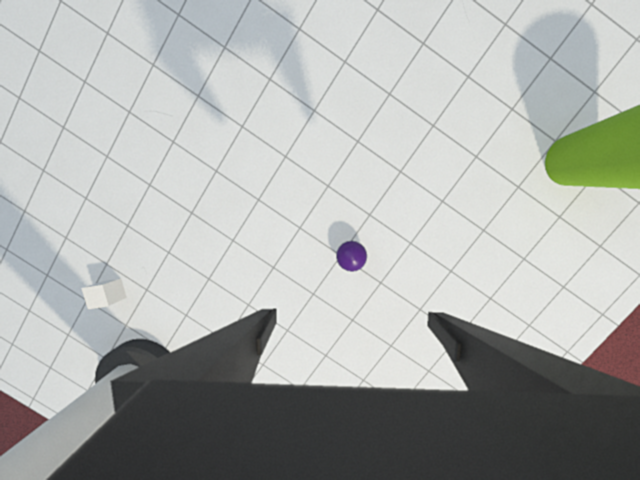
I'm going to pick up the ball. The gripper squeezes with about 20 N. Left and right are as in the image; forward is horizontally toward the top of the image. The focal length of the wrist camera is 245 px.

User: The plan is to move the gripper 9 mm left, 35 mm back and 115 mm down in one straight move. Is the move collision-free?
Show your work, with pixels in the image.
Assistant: Path of the gripper's tip: [351, 316] to [331, 296]
Height above the table: 144 mm to 29 mm
Nothing is in the way.
Answer: Yes

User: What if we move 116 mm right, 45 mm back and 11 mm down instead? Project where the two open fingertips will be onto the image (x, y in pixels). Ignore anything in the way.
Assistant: [496, 389] and [637, 394]

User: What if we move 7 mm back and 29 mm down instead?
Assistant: [287, 304] and [407, 307]

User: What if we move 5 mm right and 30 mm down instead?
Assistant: [295, 293] and [415, 295]

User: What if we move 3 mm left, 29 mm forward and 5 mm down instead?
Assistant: [272, 254] and [421, 256]

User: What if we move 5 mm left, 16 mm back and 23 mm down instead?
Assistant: [277, 323] and [400, 326]

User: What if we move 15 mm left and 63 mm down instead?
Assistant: [275, 277] and [372, 278]

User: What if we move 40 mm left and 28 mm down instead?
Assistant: [221, 293] and [340, 295]
